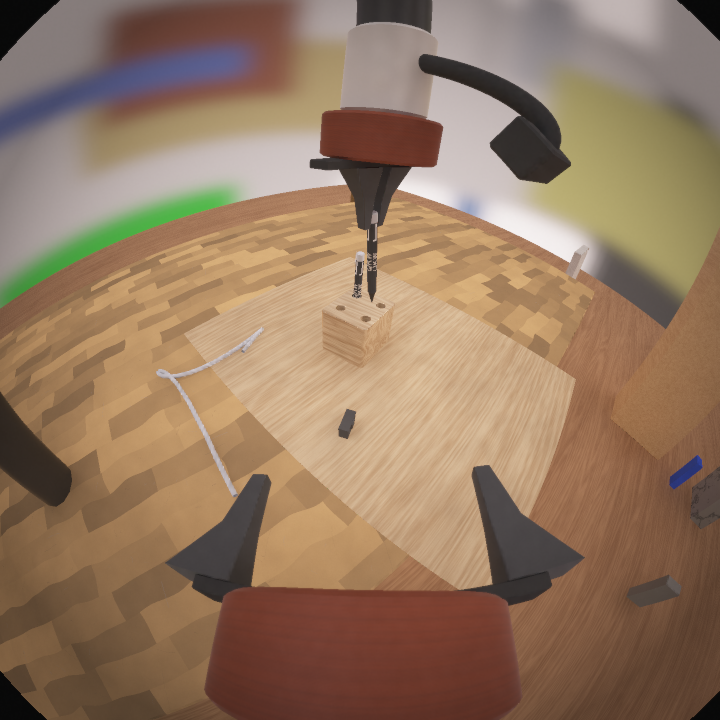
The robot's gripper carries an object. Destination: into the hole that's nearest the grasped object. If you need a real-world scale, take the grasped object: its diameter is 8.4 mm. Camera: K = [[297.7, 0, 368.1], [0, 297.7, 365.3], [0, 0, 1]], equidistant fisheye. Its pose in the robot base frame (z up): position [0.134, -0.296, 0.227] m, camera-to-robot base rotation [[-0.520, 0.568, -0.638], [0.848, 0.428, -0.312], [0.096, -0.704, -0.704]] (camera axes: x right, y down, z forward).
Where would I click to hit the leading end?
(371, 302)
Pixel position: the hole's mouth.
(365, 318)
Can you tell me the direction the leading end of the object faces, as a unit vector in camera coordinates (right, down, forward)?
[0.00, 0.63, 0.78]
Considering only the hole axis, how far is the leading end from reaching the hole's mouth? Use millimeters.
22.1 mm
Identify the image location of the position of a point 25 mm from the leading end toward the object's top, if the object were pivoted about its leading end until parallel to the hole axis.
(374, 279)
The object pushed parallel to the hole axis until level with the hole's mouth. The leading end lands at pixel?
(369, 320)
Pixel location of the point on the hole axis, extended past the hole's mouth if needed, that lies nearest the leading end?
(367, 300)
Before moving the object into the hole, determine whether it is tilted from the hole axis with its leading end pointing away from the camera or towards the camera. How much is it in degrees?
6.2° away
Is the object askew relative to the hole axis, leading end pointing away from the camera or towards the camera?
away
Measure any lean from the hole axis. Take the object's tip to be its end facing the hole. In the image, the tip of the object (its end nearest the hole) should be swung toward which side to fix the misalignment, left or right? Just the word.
left
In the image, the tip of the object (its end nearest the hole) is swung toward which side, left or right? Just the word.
right
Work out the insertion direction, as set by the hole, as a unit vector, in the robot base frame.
[0.00, 0.00, -1.00]
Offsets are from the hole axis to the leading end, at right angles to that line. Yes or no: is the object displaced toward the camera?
Yes
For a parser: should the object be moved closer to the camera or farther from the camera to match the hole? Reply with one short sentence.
It should be moved farther from the camera.
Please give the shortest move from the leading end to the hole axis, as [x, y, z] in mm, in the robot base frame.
[-1.1, -5.1, 0.0]
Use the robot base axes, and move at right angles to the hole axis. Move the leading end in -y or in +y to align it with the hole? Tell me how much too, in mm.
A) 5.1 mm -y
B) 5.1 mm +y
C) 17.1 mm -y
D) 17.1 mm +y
A
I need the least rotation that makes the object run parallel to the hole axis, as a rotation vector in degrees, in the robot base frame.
[-2, -8, 0]
